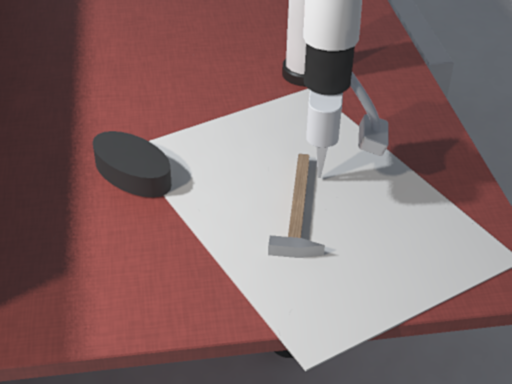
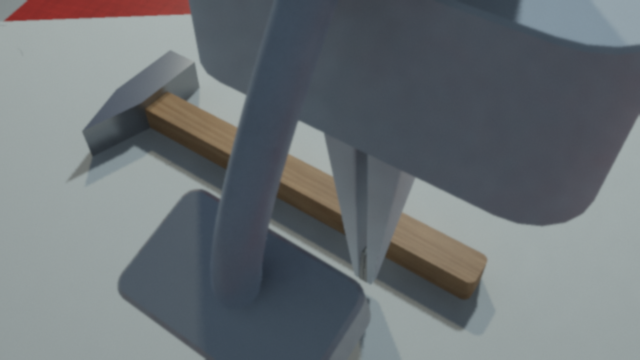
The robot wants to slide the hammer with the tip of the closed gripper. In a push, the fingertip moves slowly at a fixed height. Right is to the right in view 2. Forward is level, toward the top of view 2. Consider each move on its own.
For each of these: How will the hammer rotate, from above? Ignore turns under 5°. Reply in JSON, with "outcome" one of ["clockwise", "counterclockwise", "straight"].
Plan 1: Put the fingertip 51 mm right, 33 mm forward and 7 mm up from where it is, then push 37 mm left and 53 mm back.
{"outcome": "clockwise"}
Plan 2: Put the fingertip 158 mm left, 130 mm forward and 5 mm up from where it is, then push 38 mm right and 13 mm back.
{"outcome": "straight"}
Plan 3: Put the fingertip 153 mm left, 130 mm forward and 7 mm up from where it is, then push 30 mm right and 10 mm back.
{"outcome": "straight"}
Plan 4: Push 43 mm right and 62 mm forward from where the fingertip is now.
{"outcome": "counterclockwise"}
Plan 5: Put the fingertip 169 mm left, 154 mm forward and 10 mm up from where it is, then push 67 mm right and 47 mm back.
{"outcome": "straight"}
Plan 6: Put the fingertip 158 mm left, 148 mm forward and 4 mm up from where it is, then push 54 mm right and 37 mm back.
{"outcome": "straight"}
